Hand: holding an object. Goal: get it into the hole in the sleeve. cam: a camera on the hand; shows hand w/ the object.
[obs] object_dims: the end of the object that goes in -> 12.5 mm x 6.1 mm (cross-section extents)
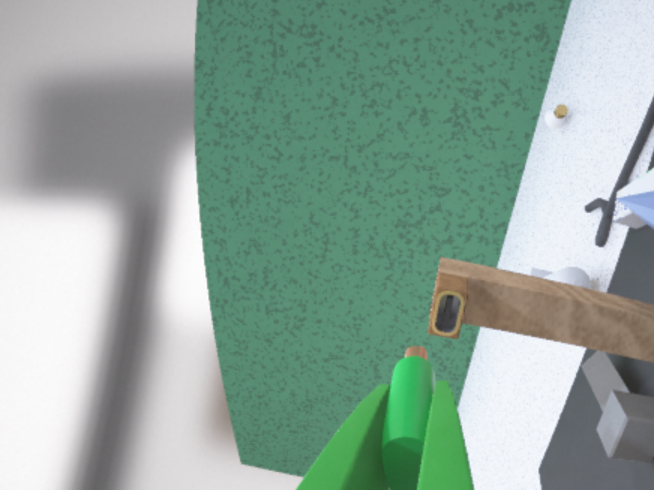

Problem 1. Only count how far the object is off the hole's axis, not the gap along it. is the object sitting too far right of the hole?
no
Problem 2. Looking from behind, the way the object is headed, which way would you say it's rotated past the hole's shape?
Counterclockwise.
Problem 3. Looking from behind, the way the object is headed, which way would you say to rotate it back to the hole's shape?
Clockwise.
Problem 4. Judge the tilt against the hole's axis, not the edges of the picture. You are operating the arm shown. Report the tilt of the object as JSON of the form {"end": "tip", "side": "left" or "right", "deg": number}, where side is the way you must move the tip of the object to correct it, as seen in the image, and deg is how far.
{"end": "tip", "side": "right", "deg": 2.1}
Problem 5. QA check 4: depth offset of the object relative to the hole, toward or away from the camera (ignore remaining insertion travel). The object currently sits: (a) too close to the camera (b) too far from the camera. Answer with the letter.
b
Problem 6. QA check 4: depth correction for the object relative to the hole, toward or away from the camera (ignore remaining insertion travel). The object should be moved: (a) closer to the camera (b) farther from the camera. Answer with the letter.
a
